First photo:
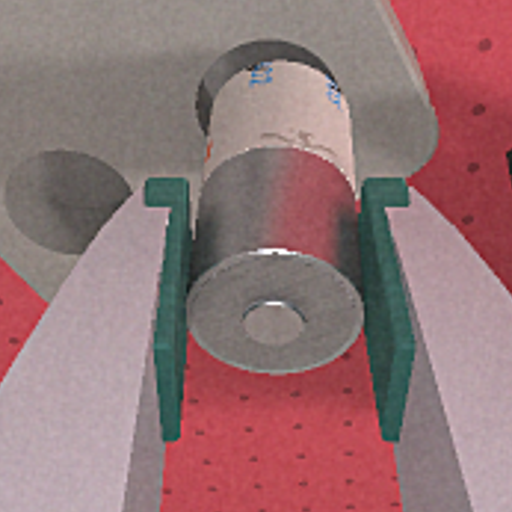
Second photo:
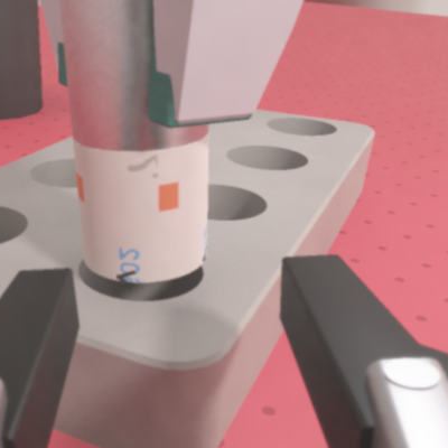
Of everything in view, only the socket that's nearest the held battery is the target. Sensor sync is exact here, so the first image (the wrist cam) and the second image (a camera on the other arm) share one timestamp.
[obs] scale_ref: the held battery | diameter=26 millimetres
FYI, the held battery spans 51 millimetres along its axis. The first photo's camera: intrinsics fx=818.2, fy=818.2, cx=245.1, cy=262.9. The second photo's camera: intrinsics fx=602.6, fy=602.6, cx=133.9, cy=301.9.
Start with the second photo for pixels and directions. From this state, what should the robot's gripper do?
Swing the held battery's tail end 4 degrees to the right, pivoting on its tip. Move the held battery 1 mm to the left and 2 mm further from the camera. Then guide it straight in.
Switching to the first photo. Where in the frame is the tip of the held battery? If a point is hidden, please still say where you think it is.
[280, 121]
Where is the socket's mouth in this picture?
[267, 106]
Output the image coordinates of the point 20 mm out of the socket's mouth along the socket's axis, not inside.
[270, 165]
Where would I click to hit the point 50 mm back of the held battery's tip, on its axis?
[273, 318]
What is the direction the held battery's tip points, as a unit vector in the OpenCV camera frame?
[0.05, -0.69, 0.72]
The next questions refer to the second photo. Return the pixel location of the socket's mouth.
[140, 269]
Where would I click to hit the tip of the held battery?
[145, 255]
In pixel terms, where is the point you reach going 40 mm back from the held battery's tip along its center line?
[137, 53]
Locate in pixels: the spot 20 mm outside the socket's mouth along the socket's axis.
[143, 181]
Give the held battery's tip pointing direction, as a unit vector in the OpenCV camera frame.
[0.04, 0.87, 0.50]
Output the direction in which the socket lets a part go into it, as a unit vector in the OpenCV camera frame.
[-0.02, 0.86, 0.51]
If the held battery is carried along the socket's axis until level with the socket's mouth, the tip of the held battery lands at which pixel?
[144, 274]
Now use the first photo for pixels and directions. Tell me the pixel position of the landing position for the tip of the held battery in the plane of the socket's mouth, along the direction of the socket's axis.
[279, 109]
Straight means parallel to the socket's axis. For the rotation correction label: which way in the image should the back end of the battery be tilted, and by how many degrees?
Right, 3°
